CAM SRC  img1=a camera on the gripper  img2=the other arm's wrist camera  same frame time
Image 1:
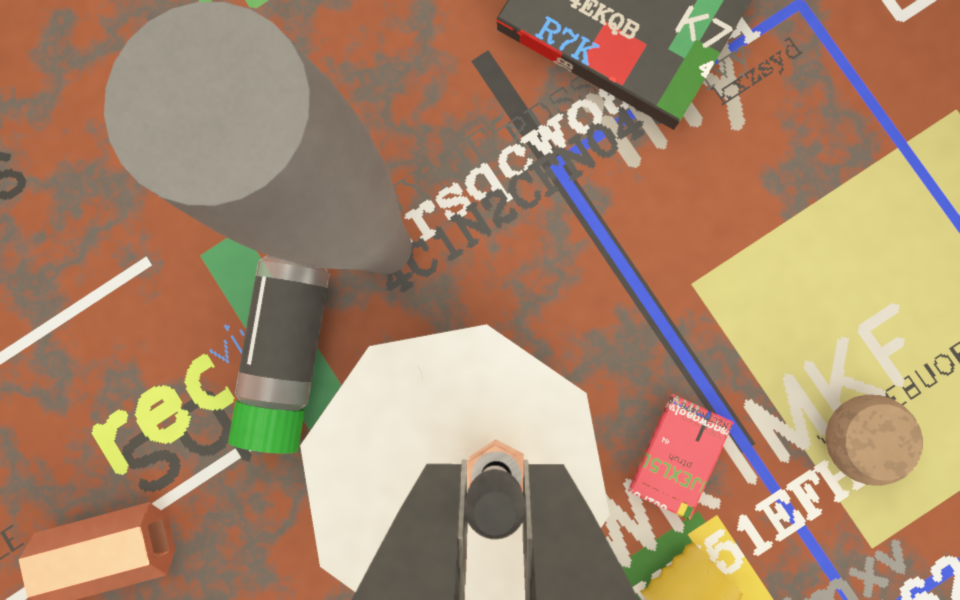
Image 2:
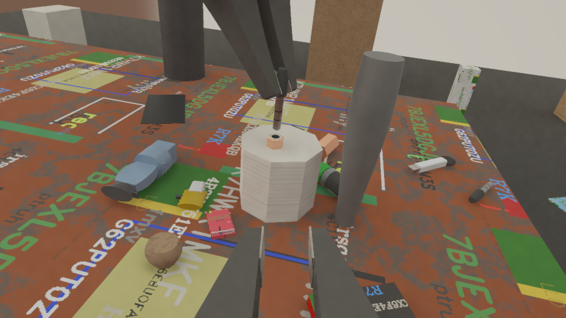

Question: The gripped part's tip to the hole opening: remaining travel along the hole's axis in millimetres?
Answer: 6.8 mm

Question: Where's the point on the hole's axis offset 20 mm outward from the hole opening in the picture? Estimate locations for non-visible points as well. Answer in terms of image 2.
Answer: (277, 114)

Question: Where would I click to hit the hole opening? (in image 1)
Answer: (496, 476)

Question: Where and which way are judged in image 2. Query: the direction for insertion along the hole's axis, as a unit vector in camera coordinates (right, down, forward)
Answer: [-0.09, 0.86, 0.51]

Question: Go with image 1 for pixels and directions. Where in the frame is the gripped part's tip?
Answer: (495, 481)

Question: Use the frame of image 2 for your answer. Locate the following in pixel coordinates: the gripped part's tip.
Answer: (276, 129)

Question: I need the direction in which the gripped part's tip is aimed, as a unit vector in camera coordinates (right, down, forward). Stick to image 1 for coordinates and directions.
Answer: [0.01, 0.13, 0.99]

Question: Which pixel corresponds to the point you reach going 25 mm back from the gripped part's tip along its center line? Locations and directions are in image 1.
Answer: (495, 494)

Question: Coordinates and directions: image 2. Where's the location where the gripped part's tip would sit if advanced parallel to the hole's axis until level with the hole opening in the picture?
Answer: (275, 136)

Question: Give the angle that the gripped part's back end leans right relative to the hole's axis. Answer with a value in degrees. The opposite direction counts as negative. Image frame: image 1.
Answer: 2

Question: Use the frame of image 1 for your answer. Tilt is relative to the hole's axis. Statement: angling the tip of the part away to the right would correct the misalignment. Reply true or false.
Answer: true

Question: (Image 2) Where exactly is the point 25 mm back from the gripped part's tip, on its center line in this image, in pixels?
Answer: (279, 100)

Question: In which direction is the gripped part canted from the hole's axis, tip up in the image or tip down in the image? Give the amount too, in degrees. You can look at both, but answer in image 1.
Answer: 3° down

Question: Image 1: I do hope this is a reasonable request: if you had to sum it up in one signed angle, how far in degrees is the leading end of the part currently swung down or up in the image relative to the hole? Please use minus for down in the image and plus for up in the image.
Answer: -3°

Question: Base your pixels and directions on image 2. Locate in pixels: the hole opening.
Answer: (275, 136)

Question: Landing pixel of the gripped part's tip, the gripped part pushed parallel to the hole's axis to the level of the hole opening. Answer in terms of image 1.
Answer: (495, 476)
